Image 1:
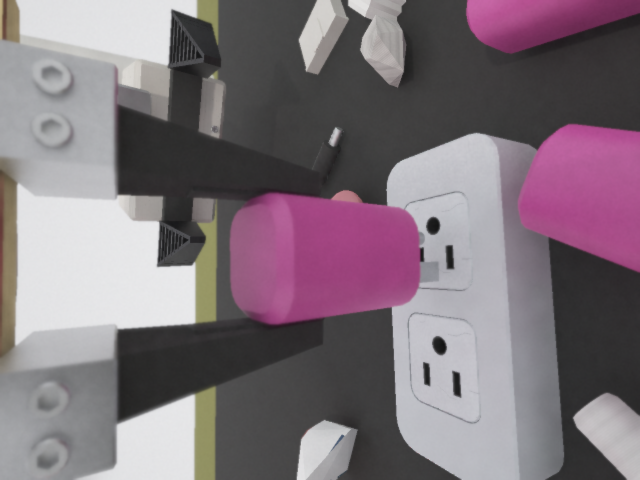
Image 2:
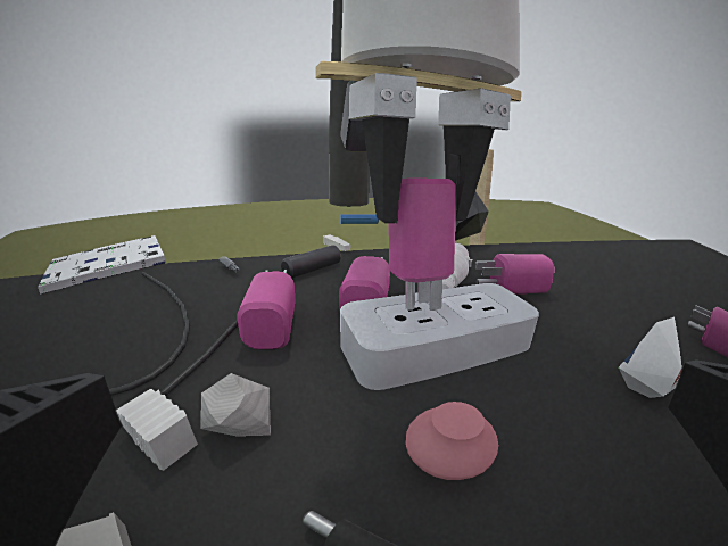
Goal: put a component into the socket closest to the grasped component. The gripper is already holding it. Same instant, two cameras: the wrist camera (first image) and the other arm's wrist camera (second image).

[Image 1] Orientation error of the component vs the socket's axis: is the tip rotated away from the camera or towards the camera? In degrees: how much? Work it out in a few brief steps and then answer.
If it were straight, the component would be seen about 45° from end-on
It's seen about 36° from end-on
Its tail end leans 45 - 36 = 9° towards the camera, so its tip points away from the camera
Answer: 9° away

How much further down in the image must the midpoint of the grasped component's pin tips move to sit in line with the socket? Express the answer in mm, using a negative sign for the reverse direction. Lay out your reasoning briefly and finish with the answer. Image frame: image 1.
Tip at [420, 255], socket at [433, 242]
Gap along the axis ≈ 5.3 mm
Pushed straight in, it lands at [431, 255]
Its miss has a component of 12.7 px down in the image
Scale that way ≈ 2.9 px/mm
Offset = 12.7 / 2.9 = 4.4 mm
Answer: -4.4

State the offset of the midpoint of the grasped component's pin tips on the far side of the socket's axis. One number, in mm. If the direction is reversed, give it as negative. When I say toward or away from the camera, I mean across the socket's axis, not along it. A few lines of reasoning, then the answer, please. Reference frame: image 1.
Image 1: tip at [420, 255], socket at [433, 242]
Image 2: tip at [420, 307], socket at [410, 316]
Let g be the gap along the axis, d the offset away from image 1's camera, and s the offset downward in image 1
s ≈ 4.4 mm
In image 1 it looks 4.3 mm out along the axis: 0.68 g + 0.74 d - 0.02 s = 4.3
In image 2 it looks 5.0 mm out along the axis: 0.88 g - 0.43 d + 0.21 s = 5.0
Solving: g = 5.2 mm, d = 1.2 mm
Answer: 1.2
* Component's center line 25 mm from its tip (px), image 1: [368, 256]
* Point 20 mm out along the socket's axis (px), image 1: [388, 242]
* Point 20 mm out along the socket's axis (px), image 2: [414, 280]
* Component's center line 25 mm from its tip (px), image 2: [421, 258]
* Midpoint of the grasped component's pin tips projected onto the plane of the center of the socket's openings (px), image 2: [419, 316]

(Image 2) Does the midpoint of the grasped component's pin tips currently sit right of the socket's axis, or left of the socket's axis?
Right
